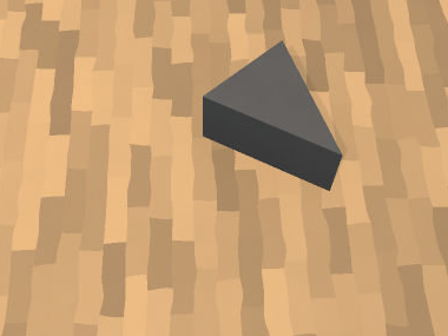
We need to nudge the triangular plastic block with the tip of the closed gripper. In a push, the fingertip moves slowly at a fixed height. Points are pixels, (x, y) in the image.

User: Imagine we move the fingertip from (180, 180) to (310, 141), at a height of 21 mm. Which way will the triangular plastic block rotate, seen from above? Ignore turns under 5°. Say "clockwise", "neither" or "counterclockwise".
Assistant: counterclockwise
